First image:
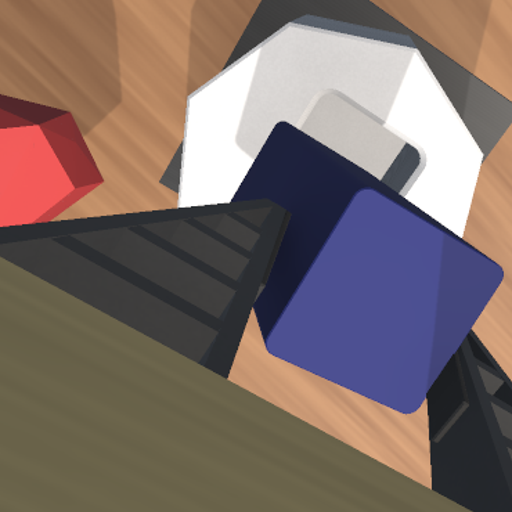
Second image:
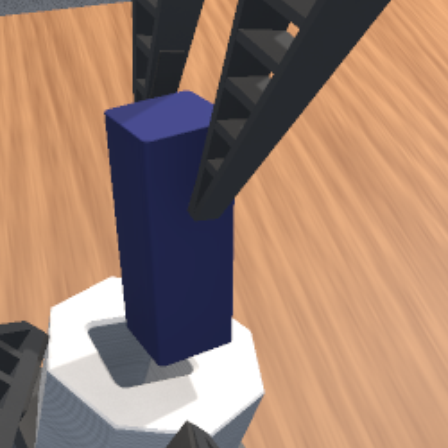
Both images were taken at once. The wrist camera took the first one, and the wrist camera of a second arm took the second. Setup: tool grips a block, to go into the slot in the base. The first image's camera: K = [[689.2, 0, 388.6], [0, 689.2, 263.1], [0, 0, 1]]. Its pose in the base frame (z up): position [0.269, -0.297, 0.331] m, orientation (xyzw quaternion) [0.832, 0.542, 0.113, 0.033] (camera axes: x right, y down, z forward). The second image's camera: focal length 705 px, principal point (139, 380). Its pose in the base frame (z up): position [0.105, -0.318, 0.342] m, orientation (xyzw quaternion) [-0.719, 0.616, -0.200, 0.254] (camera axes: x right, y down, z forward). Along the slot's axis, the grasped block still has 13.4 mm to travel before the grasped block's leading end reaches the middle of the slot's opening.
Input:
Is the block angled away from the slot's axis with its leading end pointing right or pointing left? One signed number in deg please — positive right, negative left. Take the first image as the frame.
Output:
-15
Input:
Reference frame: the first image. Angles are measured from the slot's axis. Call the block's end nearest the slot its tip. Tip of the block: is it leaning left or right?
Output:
Left.
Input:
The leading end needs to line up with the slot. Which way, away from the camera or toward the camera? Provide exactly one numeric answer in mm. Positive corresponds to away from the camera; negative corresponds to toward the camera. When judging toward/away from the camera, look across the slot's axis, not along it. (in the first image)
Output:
-6.5
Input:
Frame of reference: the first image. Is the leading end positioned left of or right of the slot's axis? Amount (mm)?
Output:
Left, 10.5 mm
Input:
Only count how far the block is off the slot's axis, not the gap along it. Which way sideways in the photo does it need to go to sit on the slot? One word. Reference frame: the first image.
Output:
right
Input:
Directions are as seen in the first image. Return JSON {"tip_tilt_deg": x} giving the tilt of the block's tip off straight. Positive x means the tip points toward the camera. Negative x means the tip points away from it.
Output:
{"tip_tilt_deg": -8}
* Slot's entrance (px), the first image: (344, 172)
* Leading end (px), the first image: (299, 196)
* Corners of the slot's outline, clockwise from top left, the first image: (325, 89), (426, 156), (361, 248), (263, 188)
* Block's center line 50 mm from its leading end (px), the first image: (341, 248)
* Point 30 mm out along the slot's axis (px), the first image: (339, 202)
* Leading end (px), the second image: (178, 333)
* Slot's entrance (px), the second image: (141, 347)
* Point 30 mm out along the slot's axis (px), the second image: (157, 289)
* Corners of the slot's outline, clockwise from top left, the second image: (85, 325), (160, 312), (198, 370), (119, 386)
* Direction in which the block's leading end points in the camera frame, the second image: [0.07, 0.76, 0.65]
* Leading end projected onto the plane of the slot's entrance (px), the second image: (170, 357)
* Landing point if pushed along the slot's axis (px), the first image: (304, 183)
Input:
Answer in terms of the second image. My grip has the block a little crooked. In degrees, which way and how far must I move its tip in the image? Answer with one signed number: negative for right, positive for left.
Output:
16°
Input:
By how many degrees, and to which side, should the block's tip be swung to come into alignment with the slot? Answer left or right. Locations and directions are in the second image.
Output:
16 degrees, left
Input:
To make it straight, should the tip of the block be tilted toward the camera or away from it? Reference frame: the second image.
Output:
The tip should be tilted 2° away from the camera.
